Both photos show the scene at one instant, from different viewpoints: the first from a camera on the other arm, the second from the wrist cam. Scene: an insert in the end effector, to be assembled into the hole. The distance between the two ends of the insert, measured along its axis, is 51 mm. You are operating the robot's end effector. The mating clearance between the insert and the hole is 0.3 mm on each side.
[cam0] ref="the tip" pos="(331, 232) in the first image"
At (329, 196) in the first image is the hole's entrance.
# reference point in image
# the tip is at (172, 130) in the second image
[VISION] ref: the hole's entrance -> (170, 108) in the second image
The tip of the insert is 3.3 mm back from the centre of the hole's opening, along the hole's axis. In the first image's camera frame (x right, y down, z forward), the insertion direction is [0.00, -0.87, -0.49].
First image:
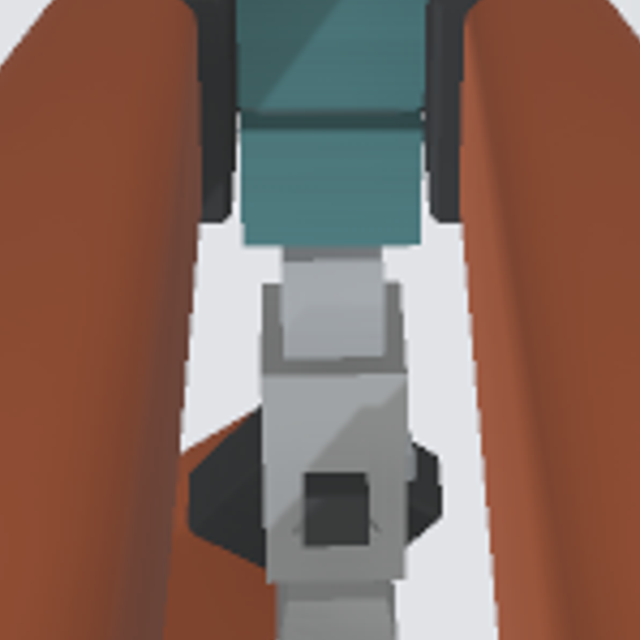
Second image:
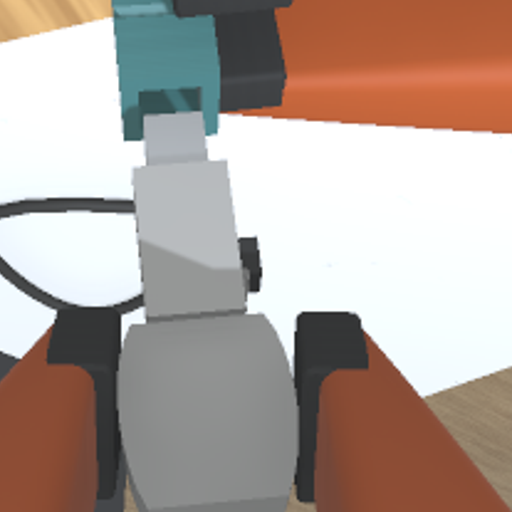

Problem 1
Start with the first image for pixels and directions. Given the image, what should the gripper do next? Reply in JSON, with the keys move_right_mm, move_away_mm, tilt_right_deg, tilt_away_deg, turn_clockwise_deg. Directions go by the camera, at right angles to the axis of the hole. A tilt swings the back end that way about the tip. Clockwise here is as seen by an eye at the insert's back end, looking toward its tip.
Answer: {"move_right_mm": -0.1, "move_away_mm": 0.0, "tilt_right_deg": -1, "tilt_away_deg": 0, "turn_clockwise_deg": 0}
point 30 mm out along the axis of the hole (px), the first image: (329, 506)
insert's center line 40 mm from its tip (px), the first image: (336, 630)
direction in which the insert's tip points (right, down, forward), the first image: [-0.01, -0.87, -0.48]
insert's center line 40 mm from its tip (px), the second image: (206, 418)
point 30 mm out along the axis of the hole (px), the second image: (192, 315)
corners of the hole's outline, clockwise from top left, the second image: (138, 91), (201, 86), (201, 125), (140, 129)
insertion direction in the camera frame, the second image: [-0.10, -0.91, 0.39]
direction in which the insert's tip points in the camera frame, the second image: [-0.11, -0.92, 0.38]
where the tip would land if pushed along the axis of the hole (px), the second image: (170, 109)
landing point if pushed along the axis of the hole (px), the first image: (331, 196)

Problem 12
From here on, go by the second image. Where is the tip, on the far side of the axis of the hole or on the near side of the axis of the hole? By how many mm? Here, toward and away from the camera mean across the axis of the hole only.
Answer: far side, 0.1 mm
